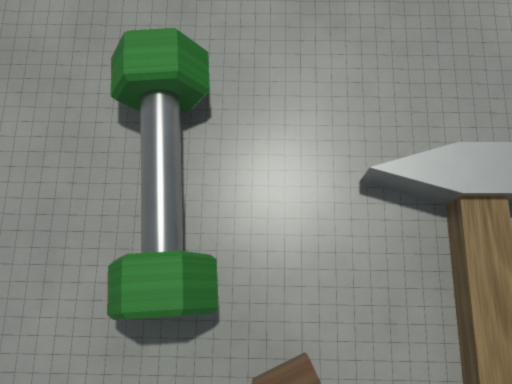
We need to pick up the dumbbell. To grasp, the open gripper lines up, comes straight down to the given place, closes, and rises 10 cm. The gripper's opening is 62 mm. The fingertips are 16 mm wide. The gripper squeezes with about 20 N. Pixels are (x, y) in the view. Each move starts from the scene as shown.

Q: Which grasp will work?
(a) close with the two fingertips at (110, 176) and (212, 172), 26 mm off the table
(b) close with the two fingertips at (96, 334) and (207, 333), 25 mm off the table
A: (a)
